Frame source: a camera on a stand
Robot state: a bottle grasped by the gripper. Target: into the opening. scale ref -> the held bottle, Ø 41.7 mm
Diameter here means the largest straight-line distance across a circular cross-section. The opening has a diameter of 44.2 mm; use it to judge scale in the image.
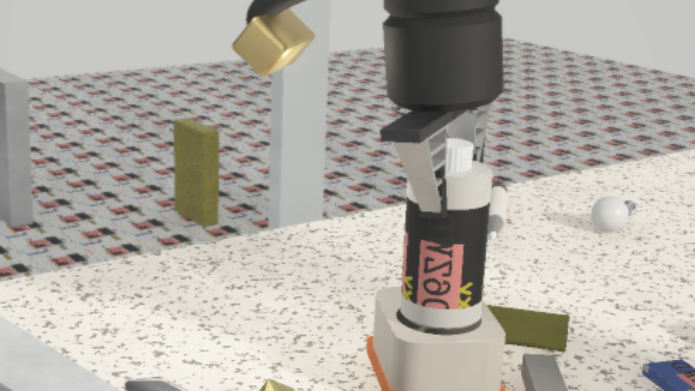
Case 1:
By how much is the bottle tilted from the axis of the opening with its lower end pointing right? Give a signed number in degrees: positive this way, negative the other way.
0
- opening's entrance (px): [438, 317]
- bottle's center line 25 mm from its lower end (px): [443, 269]
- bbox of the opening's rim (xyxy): [396, 300, 481, 335]
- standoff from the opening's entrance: 1.2 mm
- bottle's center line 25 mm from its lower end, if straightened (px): [443, 270]
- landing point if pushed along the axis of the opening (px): [440, 317]
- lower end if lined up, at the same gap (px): [438, 315]
